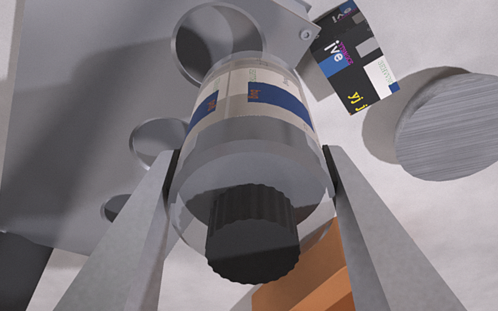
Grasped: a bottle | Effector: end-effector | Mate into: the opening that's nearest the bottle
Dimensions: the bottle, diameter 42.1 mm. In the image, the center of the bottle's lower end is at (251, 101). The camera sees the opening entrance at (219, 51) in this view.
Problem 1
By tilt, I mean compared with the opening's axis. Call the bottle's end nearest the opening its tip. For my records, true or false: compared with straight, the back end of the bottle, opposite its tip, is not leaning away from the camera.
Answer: True
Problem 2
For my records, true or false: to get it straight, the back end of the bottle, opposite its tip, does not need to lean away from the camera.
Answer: False
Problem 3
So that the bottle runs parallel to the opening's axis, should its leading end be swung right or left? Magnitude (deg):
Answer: left, 1 degree
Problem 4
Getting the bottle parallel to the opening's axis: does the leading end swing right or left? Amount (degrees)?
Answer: left, 1 degree
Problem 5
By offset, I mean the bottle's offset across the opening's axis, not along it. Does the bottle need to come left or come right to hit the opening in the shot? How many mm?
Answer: Left, 15 mm
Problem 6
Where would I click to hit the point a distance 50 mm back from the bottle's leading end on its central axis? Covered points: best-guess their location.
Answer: (252, 171)
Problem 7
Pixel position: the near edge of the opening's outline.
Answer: (219, 6)
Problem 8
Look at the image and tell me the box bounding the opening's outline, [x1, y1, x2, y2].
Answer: [175, 6, 262, 89]
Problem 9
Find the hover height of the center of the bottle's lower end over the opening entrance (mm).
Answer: 46 mm
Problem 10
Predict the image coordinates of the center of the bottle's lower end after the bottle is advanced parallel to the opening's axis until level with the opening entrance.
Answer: (249, 51)
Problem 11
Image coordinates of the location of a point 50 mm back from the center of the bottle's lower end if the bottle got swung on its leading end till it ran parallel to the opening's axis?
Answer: (254, 189)
